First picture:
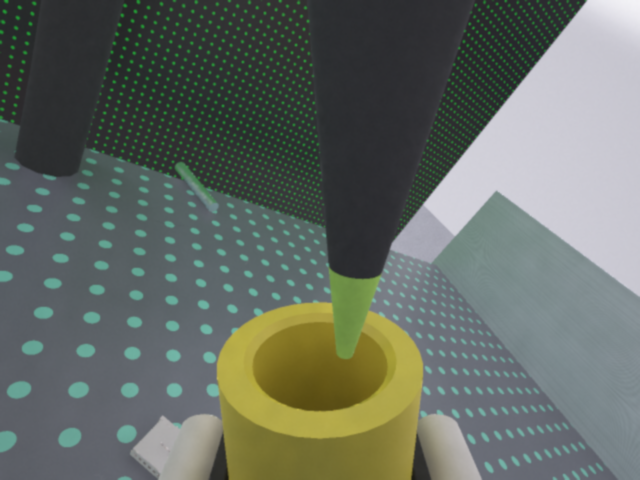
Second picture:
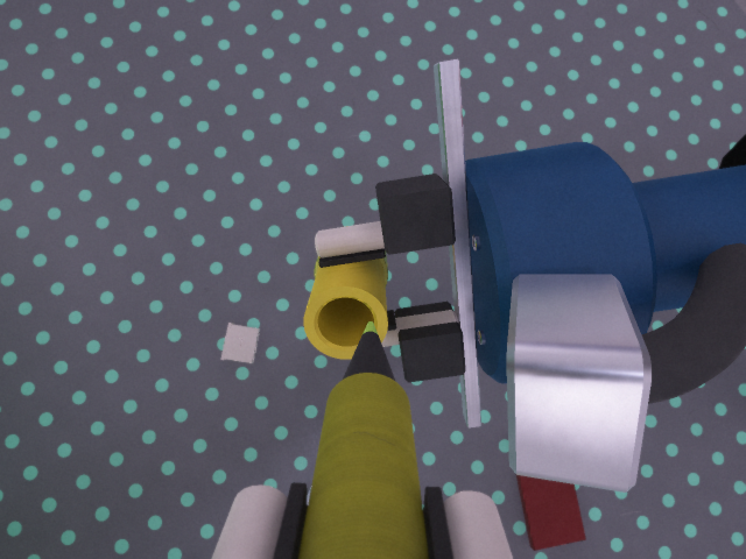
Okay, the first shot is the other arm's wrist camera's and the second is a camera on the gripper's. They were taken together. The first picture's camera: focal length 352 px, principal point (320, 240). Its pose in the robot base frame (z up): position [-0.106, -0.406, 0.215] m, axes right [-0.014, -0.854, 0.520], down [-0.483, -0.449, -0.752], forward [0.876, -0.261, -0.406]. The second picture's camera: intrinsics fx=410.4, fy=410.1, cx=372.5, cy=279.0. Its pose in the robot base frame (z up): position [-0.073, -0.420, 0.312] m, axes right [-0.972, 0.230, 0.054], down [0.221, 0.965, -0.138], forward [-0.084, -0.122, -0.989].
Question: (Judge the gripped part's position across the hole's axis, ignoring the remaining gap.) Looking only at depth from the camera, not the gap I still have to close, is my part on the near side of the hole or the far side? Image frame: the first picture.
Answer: It's on the near side.

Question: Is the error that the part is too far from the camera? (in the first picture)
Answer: No

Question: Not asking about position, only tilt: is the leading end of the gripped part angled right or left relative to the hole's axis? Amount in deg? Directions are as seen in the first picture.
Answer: Left, 5 degrees

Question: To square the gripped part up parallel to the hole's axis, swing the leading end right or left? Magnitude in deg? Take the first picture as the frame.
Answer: Right, 5 degrees
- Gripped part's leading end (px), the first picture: (344, 353)
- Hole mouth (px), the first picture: (319, 352)
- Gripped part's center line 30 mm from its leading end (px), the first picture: (386, 16)
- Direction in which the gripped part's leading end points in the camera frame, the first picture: [-0.08, 0.94, 0.33]
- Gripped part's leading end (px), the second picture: (370, 323)
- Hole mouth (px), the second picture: (345, 324)
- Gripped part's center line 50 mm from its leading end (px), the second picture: (367, 449)
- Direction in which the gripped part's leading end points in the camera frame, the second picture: [0.01, -0.34, 0.94]
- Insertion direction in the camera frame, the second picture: [0.00, -0.41, 0.91]
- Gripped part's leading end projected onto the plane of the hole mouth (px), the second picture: (370, 313)
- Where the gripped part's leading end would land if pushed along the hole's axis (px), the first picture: (343, 399)
